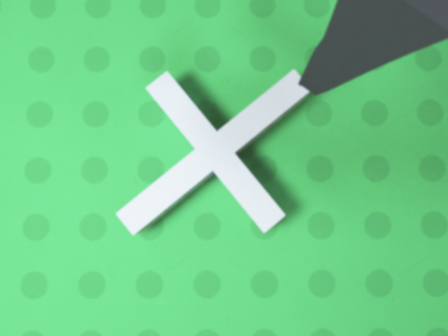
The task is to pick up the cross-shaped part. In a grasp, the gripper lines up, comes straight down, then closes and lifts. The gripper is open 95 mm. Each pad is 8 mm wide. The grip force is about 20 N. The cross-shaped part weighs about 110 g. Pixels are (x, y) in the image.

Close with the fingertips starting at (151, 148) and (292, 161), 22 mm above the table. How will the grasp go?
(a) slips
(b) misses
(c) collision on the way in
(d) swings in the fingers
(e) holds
e
